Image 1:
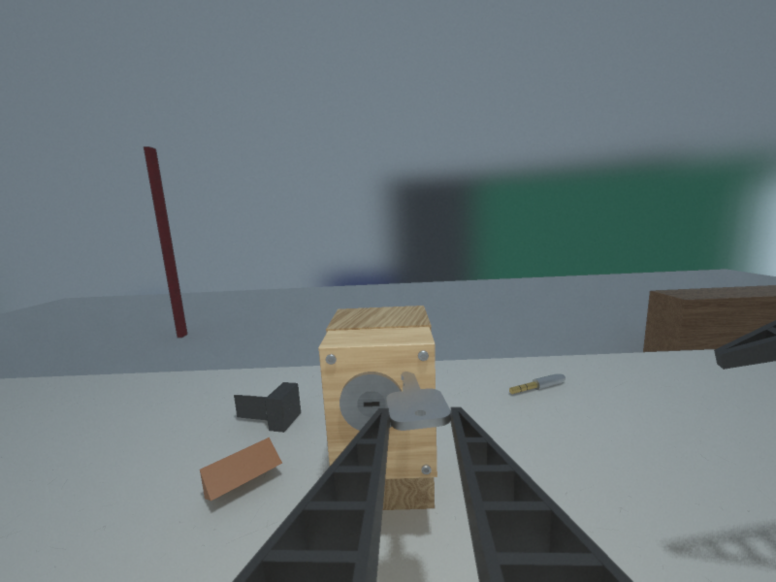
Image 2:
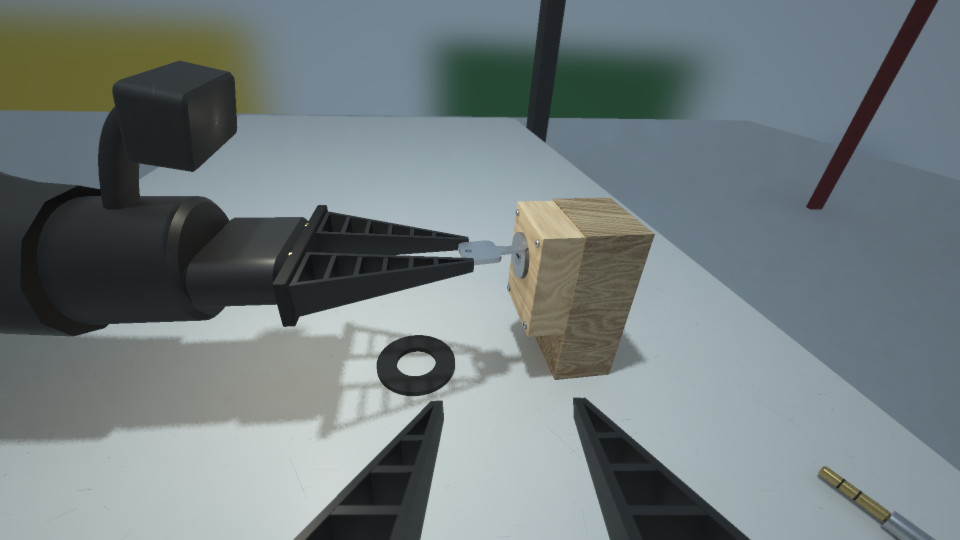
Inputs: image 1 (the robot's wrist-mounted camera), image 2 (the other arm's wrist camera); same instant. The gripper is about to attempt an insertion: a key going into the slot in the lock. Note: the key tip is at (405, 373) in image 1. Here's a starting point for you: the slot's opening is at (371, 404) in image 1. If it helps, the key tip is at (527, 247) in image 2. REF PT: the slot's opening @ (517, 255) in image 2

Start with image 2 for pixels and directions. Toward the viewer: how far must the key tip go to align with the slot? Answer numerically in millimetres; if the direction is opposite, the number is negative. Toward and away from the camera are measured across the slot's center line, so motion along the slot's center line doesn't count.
-21

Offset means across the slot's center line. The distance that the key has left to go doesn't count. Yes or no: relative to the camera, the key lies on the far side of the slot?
No

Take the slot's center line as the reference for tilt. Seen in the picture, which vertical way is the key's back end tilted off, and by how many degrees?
Down, 3°

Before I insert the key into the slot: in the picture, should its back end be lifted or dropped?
Lifted

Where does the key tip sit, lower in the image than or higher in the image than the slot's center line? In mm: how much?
Higher, 4 mm

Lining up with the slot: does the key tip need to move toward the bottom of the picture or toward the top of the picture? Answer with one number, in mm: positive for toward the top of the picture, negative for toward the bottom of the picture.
-4

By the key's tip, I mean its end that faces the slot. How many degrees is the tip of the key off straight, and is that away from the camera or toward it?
6°, away from the camera
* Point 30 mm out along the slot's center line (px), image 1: (367, 445)
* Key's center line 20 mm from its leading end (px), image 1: (412, 395)
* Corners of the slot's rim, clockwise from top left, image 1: (363, 402), (379, 401), (379, 406), (363, 406)
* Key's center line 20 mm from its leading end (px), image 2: (495, 250)
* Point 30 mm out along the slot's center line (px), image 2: (472, 257)
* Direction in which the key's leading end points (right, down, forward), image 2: [0.96, -0.10, 0.26]
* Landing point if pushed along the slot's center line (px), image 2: (527, 247)
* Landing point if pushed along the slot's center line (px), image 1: (405, 373)
